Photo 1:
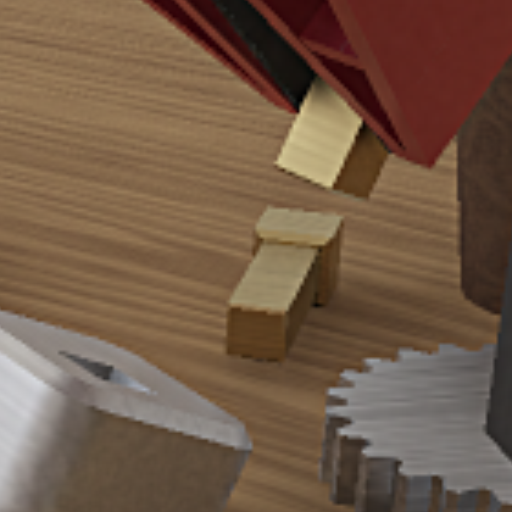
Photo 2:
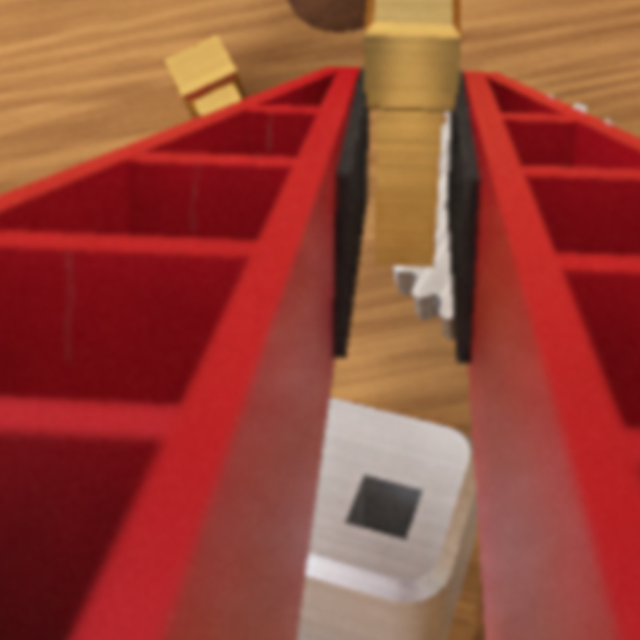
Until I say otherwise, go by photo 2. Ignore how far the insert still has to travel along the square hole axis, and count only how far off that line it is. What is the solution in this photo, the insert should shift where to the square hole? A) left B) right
A
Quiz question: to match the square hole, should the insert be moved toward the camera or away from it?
Toward it
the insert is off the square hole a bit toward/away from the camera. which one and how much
away, 19.9 mm
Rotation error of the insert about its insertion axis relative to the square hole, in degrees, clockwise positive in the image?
-15
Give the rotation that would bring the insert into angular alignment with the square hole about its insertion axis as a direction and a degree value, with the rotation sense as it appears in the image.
clockwise 15 deg
